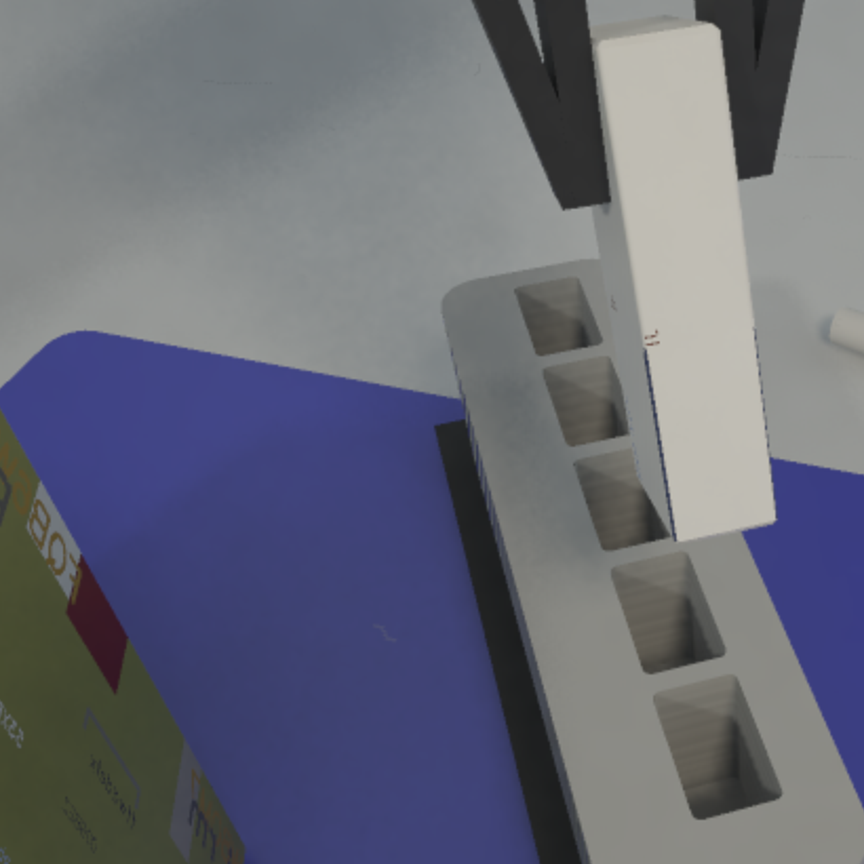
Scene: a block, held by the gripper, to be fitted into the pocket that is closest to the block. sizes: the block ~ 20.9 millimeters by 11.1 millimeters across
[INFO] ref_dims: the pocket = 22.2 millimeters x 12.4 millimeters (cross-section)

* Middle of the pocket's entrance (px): x=715, y=743
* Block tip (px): x=704, y=500
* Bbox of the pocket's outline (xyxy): [650, 672, 785, 822]
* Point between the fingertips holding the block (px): x=662, y=184
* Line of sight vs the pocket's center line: 36°
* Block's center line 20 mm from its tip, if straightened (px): x=696, y=351
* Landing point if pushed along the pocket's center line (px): x=716, y=745

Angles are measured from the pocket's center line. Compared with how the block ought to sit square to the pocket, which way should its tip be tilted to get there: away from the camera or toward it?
Away from the camera

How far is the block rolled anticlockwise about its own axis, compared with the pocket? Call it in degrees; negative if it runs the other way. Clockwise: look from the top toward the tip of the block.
-1

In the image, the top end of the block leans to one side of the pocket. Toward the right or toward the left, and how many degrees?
Toward the left, 5°

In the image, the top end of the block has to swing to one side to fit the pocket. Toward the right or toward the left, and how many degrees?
Toward the right, 5°

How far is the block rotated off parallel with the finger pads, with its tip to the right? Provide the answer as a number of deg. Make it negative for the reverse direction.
0

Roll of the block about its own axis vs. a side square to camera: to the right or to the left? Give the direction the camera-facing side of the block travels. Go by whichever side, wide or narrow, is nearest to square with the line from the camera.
Right
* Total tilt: 21°
